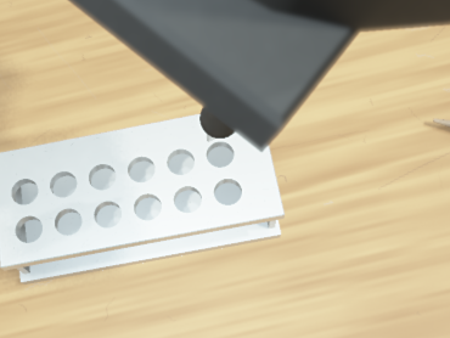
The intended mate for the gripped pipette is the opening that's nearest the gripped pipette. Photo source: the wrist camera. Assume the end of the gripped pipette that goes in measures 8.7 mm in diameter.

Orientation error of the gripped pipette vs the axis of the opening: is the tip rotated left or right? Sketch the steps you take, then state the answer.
Tip at [208, 139]
20 mm back along its center line: [215, 127]
If it were straight, that would be at [206, 116]
The difference has a component of 7.9 px right
At about 3.11 px/mm, that's 7.9 / 3.11 = 2.5 mm
Its top leans asin(2.5 / 20) = 7° that way, so its tip points left
Answer: Left

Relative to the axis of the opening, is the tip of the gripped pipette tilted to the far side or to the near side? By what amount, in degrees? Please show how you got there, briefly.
Tip at [208, 139]
20 mm back along its center line: [215, 127]
If it were straight, that would be at [206, 116]
The difference has a component of 11.4 px to the near side
At about 2.85 px/mm, that's 11.4 / 2.85 = 4.0 mm
Its top leans asin(4.0 / 20) = 12° that way, so its tip points to the far side
Answer: 12° to the far side
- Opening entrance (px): [227, 191]
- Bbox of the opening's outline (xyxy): [213, 178, 242, 205]
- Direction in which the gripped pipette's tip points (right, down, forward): [-0.03, 0.11, 0.99]
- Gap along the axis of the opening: 63.1 mm
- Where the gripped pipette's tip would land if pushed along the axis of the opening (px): [214, 195]
